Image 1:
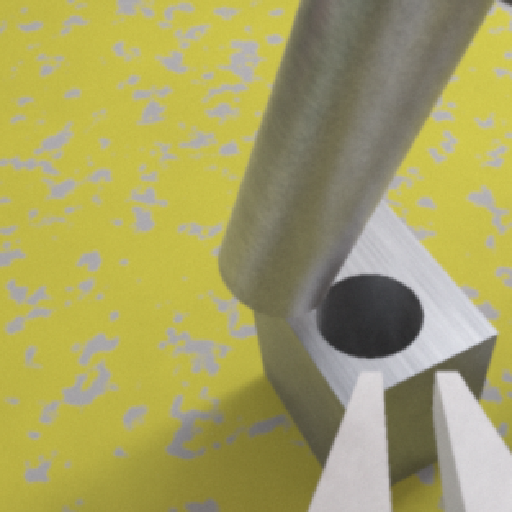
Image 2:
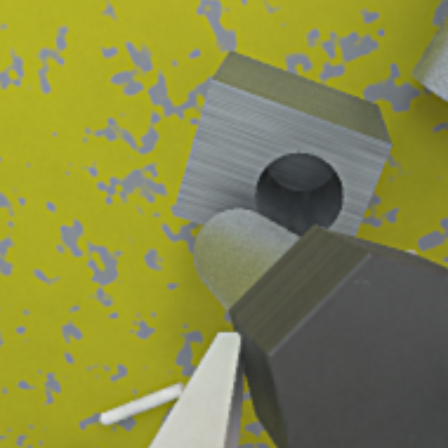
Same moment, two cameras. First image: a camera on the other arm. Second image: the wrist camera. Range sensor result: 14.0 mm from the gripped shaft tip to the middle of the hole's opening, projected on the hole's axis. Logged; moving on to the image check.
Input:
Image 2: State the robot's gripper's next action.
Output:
Tilt the gripped shaft's back end 16° to the left and 14° away from the viewer, pivoting on its tip. Shift the gripped shaft 15 mm to the right and 15 mm toward the viewer. Then push it straight in.

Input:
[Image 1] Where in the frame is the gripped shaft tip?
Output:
(274, 269)

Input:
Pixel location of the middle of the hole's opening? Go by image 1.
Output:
(369, 314)

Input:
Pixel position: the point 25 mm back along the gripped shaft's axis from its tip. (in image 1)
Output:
(307, 195)

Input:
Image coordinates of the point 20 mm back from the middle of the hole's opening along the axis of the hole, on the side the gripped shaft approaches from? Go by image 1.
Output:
(371, 256)

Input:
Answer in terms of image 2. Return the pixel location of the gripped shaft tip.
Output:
(237, 253)

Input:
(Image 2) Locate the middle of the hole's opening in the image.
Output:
(299, 196)

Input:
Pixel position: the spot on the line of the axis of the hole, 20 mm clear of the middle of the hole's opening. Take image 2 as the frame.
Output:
(298, 219)

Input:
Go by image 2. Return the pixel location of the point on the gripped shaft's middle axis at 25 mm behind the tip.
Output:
(259, 271)

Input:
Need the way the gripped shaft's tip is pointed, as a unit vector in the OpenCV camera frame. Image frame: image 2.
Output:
[-0.31, -0.29, 0.91]

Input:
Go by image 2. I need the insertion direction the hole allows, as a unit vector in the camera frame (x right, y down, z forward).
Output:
[0.01, -0.47, 0.88]

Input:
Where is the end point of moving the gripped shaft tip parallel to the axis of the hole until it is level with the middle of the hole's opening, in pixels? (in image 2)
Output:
(241, 236)

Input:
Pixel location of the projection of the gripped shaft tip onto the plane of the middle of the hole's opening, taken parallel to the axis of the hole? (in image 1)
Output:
(280, 308)

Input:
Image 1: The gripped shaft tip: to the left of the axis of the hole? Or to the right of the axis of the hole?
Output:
Left

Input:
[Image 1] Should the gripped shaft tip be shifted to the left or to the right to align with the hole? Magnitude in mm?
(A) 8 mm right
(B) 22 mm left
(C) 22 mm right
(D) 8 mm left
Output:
C
